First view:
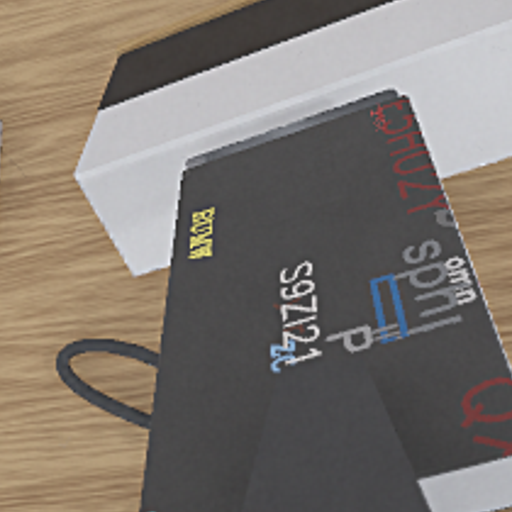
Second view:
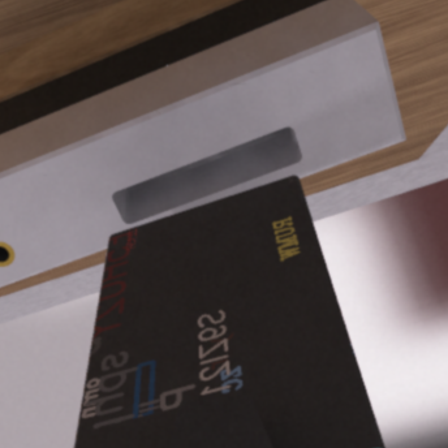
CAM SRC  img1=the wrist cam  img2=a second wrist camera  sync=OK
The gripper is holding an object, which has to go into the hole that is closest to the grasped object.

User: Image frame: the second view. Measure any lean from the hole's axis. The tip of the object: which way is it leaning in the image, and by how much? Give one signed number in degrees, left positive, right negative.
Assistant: -2°

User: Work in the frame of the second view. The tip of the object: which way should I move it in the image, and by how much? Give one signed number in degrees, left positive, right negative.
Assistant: 2°

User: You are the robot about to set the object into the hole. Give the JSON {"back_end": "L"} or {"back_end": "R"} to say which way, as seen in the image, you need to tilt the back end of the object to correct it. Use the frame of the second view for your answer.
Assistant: {"back_end": "R"}

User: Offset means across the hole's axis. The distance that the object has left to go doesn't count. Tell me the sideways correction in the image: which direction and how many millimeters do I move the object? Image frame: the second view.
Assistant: Right, 2 mm

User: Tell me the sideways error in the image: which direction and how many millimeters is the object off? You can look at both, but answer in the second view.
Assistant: Left, 2 mm

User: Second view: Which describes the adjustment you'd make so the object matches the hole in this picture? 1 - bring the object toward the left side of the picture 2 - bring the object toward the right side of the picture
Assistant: 2

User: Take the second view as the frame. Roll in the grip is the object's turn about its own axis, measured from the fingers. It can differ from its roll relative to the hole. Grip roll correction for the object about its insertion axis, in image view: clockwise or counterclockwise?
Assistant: clockwise

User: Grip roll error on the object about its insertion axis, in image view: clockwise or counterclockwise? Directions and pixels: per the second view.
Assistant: counterclockwise

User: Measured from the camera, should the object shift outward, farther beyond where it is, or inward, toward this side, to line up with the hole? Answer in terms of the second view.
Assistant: Inward

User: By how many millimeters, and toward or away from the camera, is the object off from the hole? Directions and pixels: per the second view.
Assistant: 7 mm away from the camera.

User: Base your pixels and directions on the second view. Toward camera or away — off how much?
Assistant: 7 mm away from the camera.
